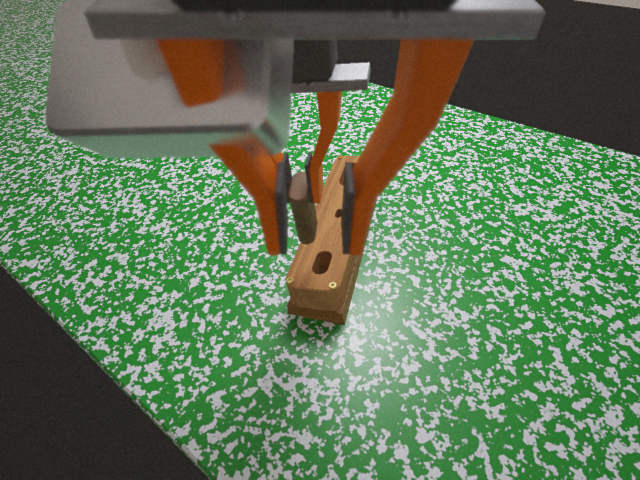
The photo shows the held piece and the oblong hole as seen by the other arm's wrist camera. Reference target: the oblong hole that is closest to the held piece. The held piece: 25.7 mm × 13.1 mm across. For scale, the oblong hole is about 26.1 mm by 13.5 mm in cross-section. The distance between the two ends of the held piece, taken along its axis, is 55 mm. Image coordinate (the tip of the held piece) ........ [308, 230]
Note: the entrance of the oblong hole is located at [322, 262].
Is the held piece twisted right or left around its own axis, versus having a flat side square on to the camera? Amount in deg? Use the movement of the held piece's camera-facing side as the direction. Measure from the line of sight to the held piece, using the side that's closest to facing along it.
17° left

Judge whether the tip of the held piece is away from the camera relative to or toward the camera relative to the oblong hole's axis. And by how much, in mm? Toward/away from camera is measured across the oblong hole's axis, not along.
0.4 mm toward

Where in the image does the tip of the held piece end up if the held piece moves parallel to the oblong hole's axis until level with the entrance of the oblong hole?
[315, 263]

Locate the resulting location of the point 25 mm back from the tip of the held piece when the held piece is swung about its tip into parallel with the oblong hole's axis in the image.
[302, 205]

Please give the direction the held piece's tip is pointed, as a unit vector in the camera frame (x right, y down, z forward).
[0.09, 0.53, 0.84]

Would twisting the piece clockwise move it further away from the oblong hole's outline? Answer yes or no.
No

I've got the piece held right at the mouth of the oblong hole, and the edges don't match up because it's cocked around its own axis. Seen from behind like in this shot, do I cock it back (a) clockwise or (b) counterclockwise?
a

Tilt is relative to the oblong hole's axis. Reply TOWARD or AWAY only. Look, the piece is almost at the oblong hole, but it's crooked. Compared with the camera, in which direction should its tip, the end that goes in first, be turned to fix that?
TOWARD

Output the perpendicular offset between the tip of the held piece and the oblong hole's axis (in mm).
5.8
